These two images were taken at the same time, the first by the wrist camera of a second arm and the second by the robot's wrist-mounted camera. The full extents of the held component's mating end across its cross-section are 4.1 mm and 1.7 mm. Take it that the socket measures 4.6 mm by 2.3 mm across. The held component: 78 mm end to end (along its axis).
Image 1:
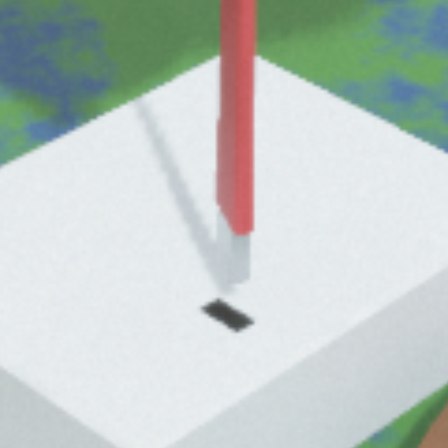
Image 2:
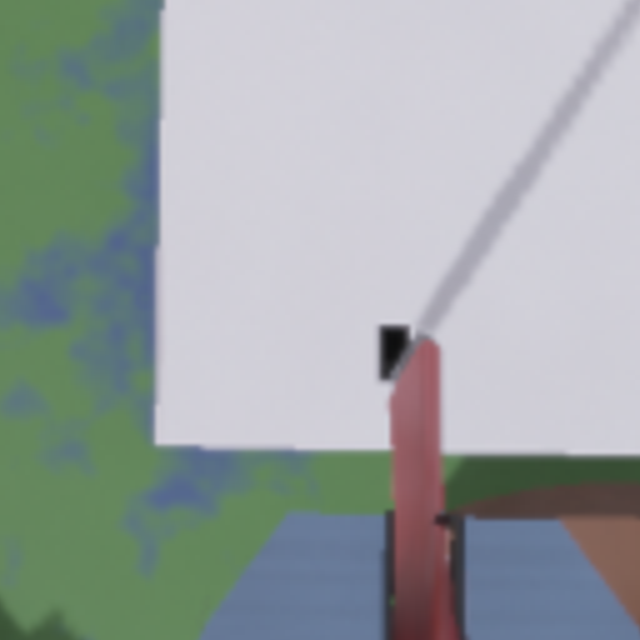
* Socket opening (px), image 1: (227, 315)
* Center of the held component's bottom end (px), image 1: (232, 270)
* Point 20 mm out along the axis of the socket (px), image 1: (237, 130)
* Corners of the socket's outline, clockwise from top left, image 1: (200, 309), (217, 298), (254, 321), (237, 331)
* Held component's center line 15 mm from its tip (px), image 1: (235, 134)
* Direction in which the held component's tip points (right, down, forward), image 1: [0.02, 0.77, 0.64]
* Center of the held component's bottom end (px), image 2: (414, 355)
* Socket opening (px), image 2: (393, 353)
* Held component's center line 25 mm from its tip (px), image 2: (417, 446)
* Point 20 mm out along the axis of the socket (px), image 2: (405, 423)
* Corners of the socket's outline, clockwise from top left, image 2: (380, 326), (408, 326), (406, 381), (378, 380)
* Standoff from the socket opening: 3.8 mm
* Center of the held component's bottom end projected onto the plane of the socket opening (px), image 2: (412, 343)
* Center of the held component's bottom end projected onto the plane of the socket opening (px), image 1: (231, 304)
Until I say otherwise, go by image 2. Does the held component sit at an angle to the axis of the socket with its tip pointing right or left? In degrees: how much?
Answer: Right, 2 degrees
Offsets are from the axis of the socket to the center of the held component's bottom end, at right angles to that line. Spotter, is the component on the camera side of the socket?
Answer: Yes
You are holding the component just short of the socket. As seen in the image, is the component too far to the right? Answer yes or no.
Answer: Yes
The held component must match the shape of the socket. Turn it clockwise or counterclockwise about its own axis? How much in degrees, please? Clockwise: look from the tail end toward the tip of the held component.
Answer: Counterclockwise, 28 degrees
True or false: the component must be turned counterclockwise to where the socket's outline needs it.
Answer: True
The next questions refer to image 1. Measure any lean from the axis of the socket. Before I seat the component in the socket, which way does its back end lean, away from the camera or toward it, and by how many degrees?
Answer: Toward the camera, by 2 degrees.
